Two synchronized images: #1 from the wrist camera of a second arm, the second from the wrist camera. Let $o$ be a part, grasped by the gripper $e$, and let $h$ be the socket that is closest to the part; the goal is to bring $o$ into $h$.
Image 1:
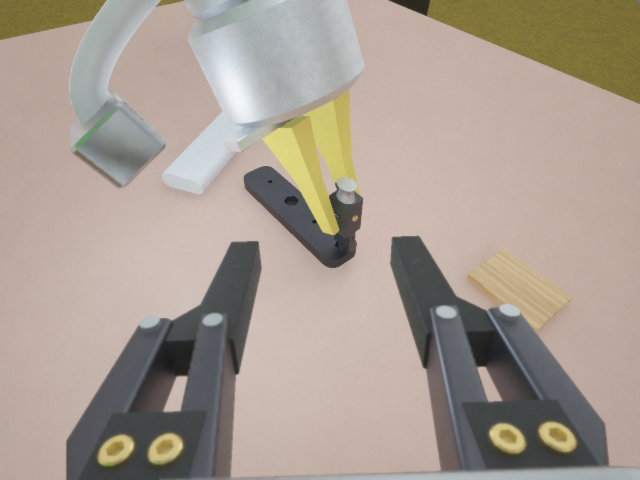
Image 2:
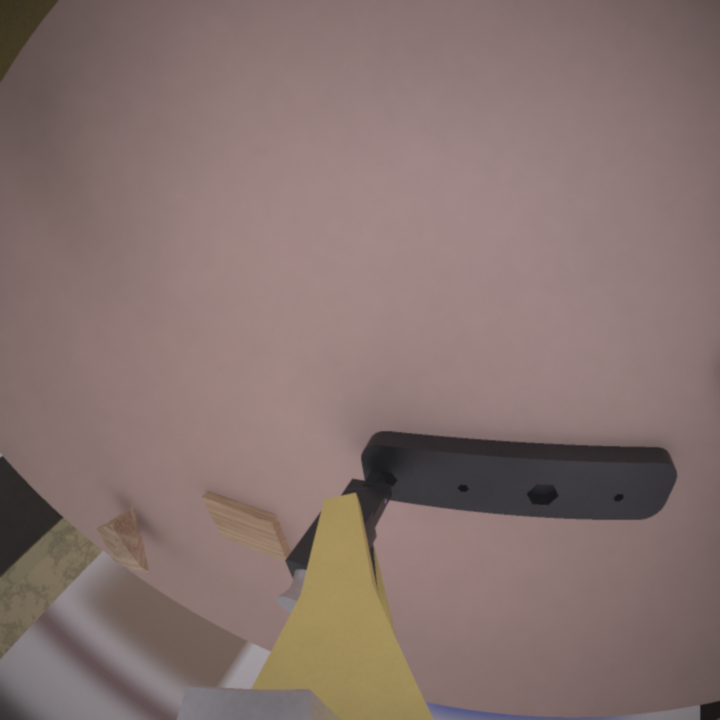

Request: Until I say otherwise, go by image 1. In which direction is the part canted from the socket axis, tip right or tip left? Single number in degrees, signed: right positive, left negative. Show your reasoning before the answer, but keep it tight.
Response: Tip at [343, 247]
50 mm back along its center line: [346, 197]
If it were straight, that would be at [349, 194]
The difference has a component of 2.9 px left
At about 1.66 px/mm, that's 2.9 / 1.66 = 1.7 mm
Its back end leans asin(1.7 / 50) = 2° that way, so its tip points right
Answer: +2

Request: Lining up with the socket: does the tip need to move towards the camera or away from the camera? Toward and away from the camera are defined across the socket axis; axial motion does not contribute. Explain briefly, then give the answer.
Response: Image 1: tip at [343, 247], socket at [340, 244]
Image 2: tip at [377, 477], socket at [386, 478]
Let g be the gap along the axis, d the offset away from image 1's camera, and s the offset to the right in image 1
s ≈ 2.6 mm
In image 1 it looks -1.8 mm out along the axis: 0.66 g + 0.75 d - 0.01 s = -1.8
In image 2 it looks -3.5 mm across the axis (right is positive): 0.92 d - 0.39 s = -3.5
Solving: g = 0.4 mm, d = -2.7 mm
Answer: away

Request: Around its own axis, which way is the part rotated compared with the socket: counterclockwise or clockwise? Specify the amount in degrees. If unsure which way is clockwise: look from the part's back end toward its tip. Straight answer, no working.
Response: counterclockwise, 2°

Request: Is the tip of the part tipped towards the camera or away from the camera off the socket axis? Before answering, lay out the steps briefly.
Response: If it were straight, the part would be seen about 41° from end-on
It's seen about 37° from end-on
Its back end leans 41 - 37 = 4° towards the camera, so its tip points away from the camera
Answer: away
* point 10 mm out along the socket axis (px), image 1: [341, 235]
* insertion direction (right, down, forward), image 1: [-0.02, 0.66, 0.75]
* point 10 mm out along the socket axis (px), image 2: [378, 497]
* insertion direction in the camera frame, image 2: [0.36, -0.43, 0.83]
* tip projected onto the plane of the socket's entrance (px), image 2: [377, 477]
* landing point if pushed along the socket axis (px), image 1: [343, 248]

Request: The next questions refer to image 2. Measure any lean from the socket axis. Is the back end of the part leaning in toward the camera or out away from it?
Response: toward

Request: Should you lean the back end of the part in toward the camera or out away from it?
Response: away
